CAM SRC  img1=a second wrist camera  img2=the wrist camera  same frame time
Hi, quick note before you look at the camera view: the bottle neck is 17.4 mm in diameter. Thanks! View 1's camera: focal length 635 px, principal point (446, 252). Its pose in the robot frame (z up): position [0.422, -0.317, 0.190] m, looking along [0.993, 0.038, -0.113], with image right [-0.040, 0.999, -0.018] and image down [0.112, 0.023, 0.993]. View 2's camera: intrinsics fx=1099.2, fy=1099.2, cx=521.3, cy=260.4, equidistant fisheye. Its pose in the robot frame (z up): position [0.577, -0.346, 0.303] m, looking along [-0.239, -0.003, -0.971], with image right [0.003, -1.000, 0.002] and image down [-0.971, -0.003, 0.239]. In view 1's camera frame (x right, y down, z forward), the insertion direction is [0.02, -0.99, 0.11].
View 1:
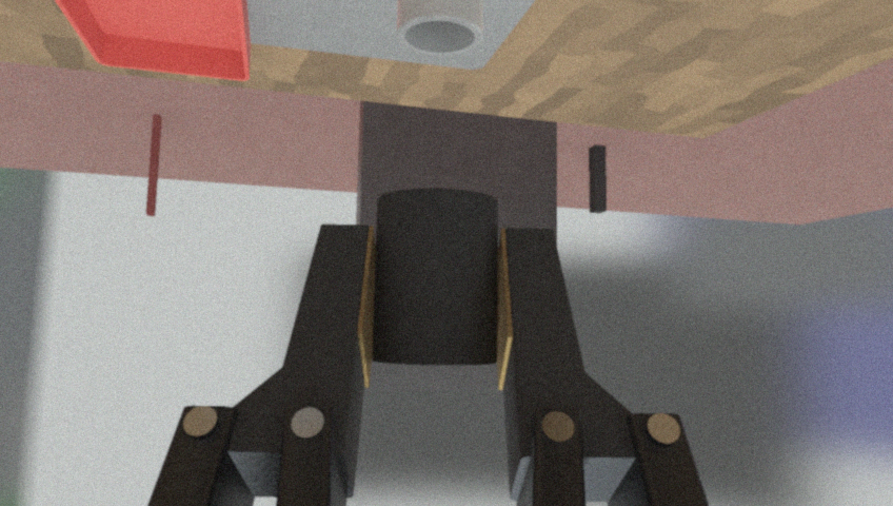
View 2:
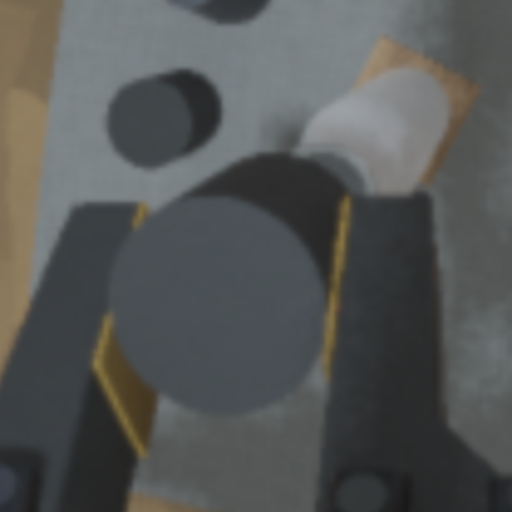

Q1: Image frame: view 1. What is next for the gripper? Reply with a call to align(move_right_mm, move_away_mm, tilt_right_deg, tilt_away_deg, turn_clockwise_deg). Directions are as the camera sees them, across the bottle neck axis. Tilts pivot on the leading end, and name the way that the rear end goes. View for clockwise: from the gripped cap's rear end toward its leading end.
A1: align(-0.3, -0.2, 0, 0, 0)
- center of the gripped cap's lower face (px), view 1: (437, 200)
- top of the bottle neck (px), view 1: (439, 37)
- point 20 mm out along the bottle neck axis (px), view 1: (437, 133)
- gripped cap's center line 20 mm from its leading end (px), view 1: (435, 302)
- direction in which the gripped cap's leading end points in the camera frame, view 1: [0.02, -0.99, 0.11]
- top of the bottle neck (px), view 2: (324, 196)
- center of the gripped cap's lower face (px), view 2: (277, 241)
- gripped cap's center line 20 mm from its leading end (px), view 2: (240, 281)
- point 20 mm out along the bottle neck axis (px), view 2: (300, 221)
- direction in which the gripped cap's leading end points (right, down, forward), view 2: [0.00, -0.24, 0.97]
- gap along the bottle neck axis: 33.6 mm
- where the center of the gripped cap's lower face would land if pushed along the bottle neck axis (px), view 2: (322, 195)
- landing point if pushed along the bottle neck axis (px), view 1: (441, 38)
